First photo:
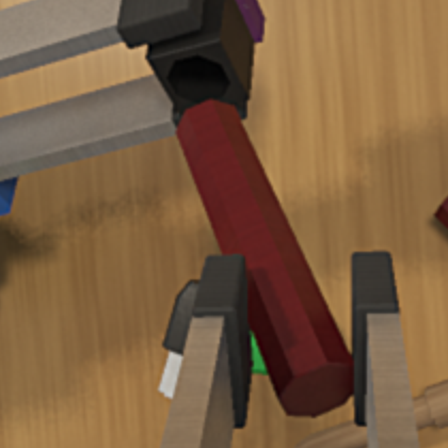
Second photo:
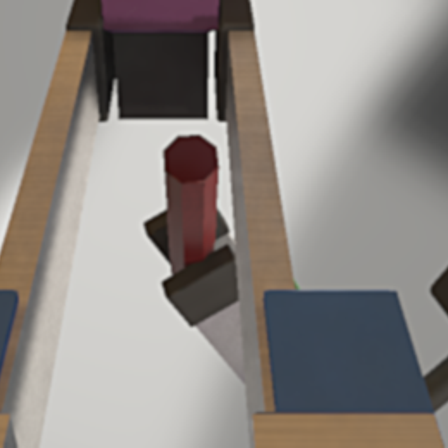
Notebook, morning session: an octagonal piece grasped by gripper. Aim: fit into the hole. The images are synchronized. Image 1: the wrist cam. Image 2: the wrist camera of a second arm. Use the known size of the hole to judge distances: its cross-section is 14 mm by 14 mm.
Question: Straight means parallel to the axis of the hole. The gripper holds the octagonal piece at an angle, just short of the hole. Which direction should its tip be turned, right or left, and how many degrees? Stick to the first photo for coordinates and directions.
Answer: Right, 18 degrees

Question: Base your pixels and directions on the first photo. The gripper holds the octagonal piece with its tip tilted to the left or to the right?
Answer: The tip is tilted to the left.

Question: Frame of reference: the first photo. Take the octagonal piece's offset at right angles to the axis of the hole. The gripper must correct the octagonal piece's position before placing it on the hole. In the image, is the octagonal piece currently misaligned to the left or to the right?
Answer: To the right

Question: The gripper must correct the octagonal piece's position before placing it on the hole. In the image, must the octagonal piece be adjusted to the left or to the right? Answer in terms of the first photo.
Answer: To the left

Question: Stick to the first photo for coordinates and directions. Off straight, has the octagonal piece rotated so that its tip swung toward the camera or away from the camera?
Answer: Away from the camera

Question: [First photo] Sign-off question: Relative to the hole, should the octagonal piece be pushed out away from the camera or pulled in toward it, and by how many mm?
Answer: Out away from the camera, 9 mm
